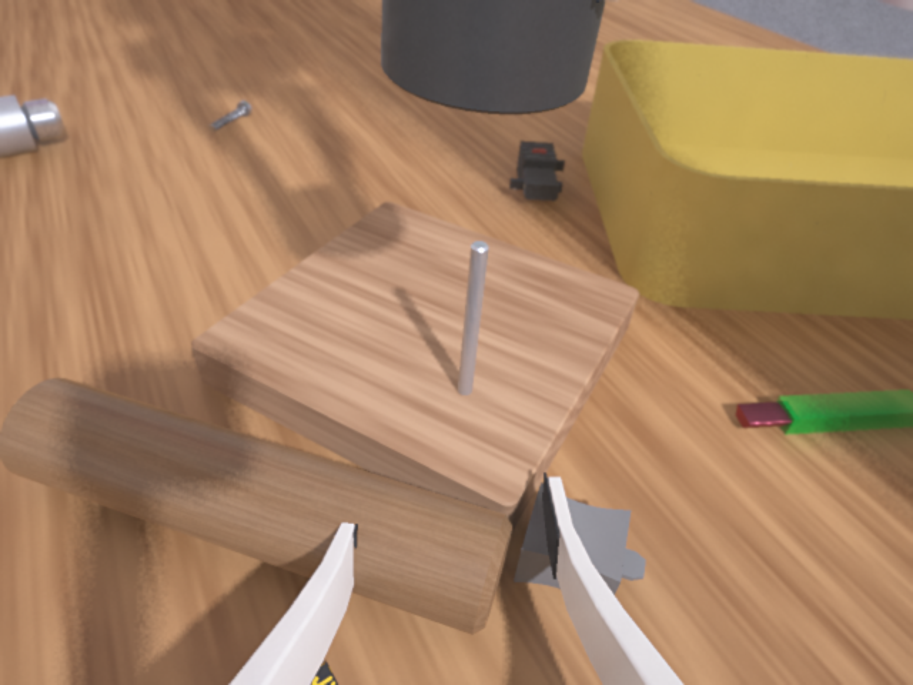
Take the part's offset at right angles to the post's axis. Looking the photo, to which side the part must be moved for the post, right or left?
Right
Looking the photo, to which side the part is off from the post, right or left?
Left
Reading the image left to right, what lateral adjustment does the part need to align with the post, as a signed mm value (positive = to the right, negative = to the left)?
+2.6 mm
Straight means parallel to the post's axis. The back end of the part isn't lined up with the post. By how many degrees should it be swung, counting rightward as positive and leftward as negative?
-2°
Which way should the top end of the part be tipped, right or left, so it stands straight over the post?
It should be tipped left.
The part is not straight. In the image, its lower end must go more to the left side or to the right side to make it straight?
right
